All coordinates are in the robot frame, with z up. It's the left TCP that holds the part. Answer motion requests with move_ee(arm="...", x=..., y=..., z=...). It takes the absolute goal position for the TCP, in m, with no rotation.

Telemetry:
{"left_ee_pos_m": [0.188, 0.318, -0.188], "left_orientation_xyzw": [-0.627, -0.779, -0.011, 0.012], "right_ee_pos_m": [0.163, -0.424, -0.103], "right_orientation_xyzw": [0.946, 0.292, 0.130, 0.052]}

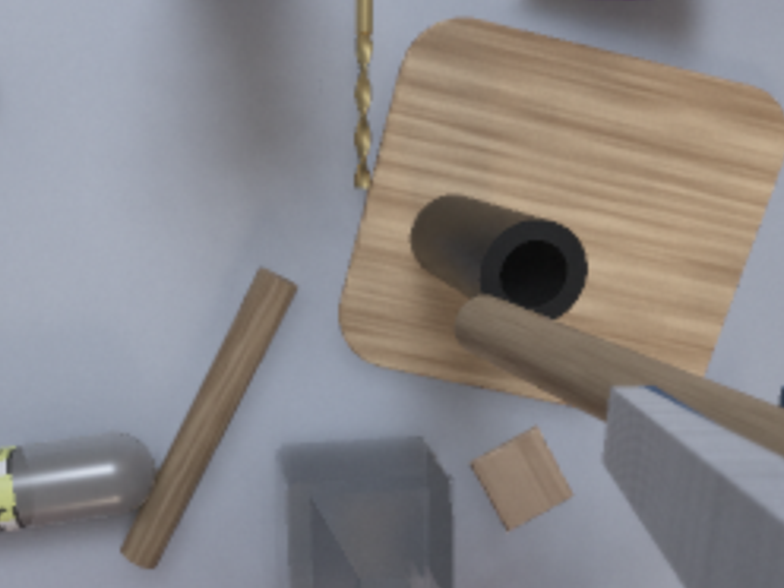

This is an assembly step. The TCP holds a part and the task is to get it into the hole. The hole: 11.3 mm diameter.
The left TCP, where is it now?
[0.188, 0.318, -0.188]
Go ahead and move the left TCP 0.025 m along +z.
move_ee(arm="left", x=0.188, y=0.318, z=-0.163)
